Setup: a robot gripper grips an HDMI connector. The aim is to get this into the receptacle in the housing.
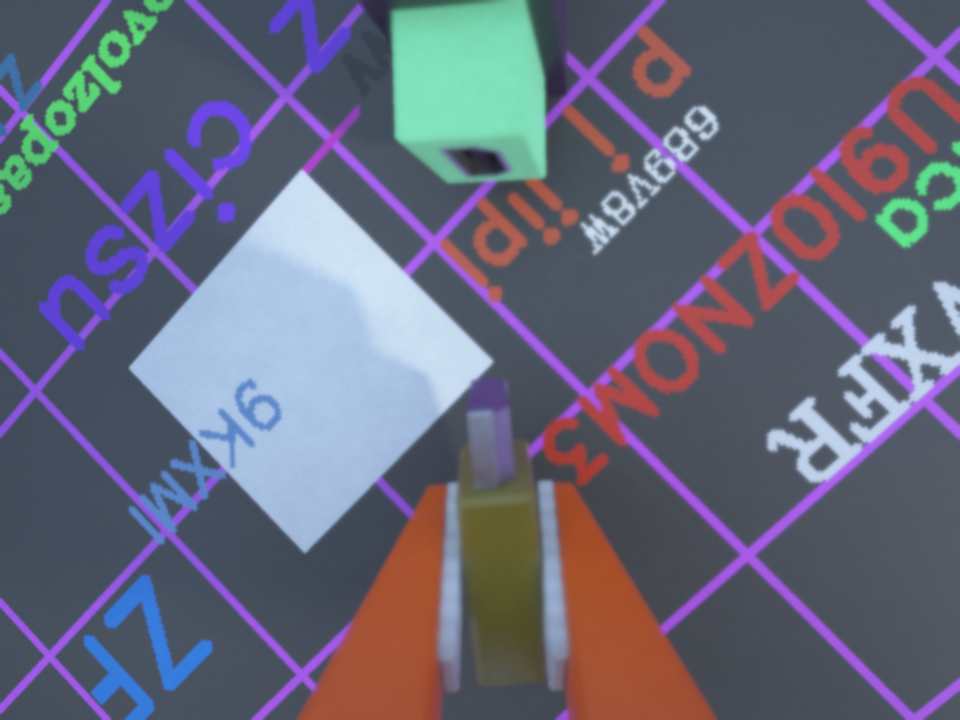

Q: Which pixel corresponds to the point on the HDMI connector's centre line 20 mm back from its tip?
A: (502, 549)
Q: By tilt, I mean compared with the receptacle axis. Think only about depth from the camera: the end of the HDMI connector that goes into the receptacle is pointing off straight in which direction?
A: Toward the camera
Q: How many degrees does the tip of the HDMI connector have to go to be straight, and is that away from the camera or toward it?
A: 10°, away from the camera
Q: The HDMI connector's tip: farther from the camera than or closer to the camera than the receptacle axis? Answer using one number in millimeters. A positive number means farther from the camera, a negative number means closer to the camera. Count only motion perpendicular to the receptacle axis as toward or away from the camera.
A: -0.8
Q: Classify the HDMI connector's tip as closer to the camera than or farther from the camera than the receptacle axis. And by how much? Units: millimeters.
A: 0.8 mm closer
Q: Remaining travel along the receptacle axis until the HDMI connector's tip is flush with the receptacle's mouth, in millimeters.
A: 26.5 mm
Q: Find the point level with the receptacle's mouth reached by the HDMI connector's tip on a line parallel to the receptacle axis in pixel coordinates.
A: (483, 161)
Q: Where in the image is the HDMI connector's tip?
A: (488, 393)
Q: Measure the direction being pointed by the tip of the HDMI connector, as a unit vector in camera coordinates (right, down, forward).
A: [-0.08, -0.97, -0.24]
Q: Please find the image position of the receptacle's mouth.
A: (480, 162)
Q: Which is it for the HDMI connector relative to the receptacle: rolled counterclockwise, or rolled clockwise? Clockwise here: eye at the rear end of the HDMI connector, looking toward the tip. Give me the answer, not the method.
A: clockwise
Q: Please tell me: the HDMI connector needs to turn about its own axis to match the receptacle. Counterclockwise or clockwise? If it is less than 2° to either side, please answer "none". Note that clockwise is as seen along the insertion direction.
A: counterclockwise
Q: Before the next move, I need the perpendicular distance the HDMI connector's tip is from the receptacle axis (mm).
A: 0.9
